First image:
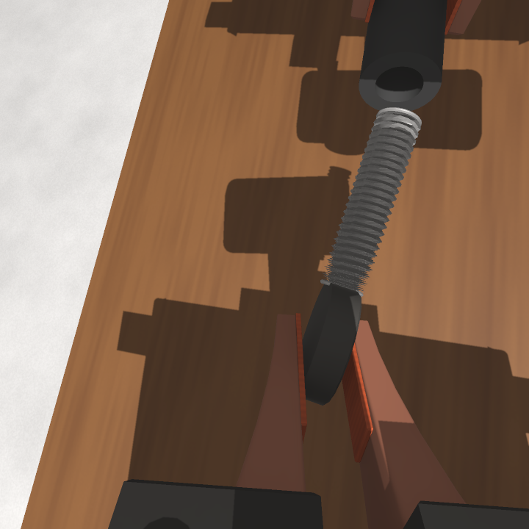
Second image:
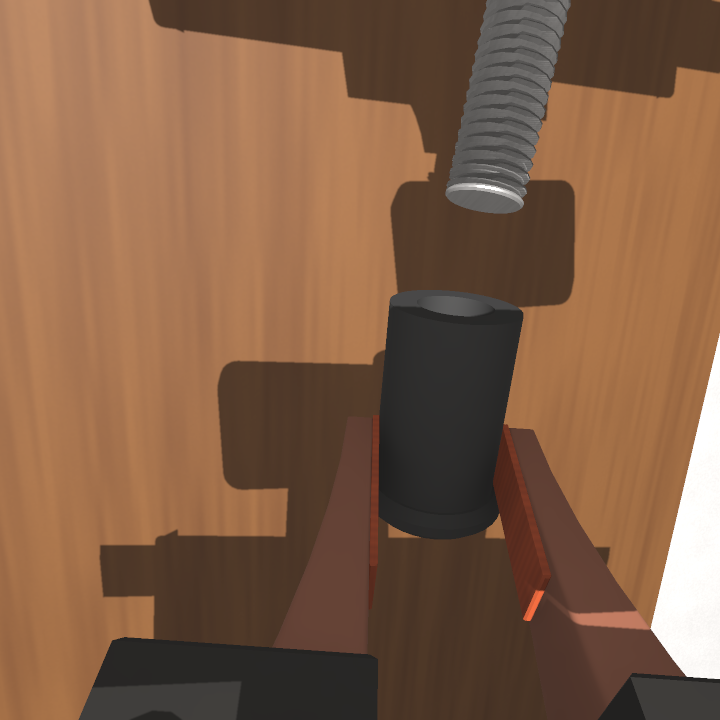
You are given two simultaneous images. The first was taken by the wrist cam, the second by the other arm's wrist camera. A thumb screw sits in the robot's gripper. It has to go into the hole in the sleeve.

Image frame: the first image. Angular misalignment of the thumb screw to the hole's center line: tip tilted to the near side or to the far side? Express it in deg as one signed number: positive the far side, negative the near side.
-15

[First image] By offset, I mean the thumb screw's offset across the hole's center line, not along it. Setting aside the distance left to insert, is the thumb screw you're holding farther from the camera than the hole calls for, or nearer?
Nearer

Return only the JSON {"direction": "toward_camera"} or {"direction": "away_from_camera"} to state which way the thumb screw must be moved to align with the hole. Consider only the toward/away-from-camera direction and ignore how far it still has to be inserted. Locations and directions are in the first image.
{"direction": "away_from_camera"}

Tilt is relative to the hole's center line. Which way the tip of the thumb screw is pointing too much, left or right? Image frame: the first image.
It points too much to the right.

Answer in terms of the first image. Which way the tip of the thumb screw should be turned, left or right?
It should be turned to the left.

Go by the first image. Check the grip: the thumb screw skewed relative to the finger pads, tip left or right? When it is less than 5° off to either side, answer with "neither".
Right
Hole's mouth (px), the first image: (398, 85)
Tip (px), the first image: (399, 118)
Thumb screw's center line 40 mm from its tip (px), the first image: (325, 336)
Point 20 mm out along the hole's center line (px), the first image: (389, 173)
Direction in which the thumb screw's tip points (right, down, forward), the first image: [0.32, -0.95, 0.01]
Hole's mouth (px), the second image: (455, 305)
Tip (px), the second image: (483, 202)
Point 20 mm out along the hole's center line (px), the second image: (481, 114)
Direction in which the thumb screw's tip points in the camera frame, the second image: [-0.21, 0.98, 0.06]
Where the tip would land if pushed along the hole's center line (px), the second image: (466, 316)
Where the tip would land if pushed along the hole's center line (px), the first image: (404, 65)

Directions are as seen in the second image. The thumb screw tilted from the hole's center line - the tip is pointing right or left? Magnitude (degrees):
Left, 5°

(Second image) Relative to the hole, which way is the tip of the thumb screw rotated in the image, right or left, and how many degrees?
Left, 5 degrees
